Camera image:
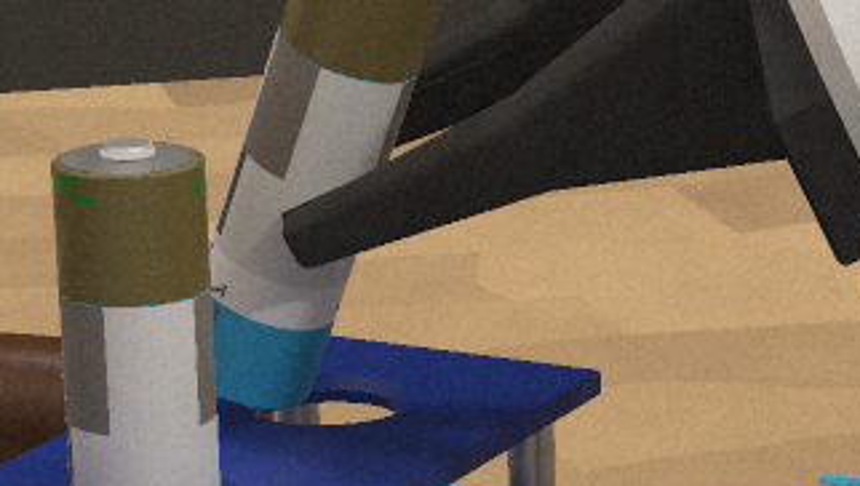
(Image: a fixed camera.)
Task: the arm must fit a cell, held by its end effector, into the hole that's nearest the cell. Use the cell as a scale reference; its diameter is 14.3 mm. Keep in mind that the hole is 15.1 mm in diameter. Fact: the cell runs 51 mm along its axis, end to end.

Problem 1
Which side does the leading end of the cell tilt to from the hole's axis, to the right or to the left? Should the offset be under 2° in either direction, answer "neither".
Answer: Left
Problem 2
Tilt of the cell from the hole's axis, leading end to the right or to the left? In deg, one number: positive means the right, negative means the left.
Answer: -18
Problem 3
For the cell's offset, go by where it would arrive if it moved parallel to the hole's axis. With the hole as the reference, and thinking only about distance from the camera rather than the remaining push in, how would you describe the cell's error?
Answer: Closer to the camera than the target
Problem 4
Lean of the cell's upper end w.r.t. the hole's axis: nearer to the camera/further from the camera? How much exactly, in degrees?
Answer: 12° nearer
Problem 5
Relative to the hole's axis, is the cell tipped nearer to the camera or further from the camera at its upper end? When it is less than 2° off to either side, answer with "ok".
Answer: Nearer
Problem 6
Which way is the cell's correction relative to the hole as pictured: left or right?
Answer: Right
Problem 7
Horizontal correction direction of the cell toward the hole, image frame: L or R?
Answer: R
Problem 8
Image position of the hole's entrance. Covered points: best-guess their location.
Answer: [327, 399]
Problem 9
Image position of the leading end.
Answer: [242, 374]
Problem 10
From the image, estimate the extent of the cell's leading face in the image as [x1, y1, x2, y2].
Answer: [174, 337, 309, 411]
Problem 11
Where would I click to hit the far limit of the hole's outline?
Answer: [326, 378]
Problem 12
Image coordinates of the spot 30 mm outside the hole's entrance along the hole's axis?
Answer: [317, 113]
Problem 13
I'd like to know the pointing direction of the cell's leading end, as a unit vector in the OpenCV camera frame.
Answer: [-0.33, 0.82, 0.48]
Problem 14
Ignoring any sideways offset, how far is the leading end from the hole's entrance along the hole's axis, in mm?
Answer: 4.1 mm
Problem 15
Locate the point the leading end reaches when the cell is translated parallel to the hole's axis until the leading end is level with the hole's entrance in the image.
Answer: [243, 413]
